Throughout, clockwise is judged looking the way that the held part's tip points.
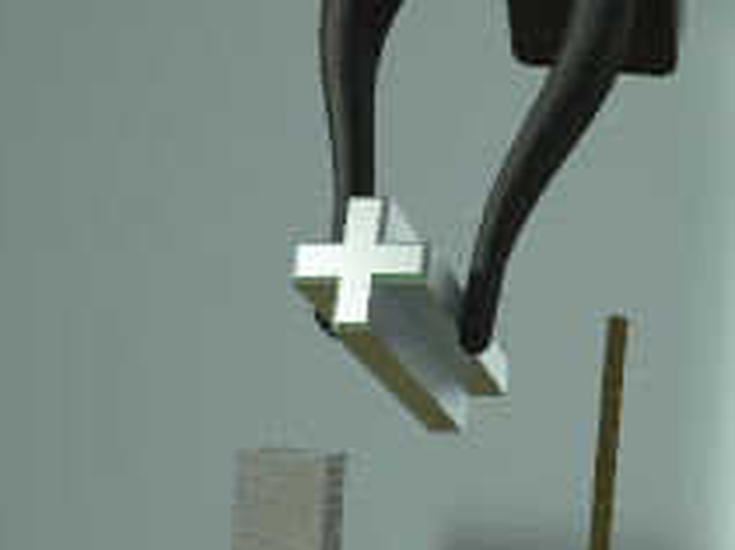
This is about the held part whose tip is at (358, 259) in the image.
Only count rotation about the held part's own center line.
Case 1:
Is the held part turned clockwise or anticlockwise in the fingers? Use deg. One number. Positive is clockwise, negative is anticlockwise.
+6
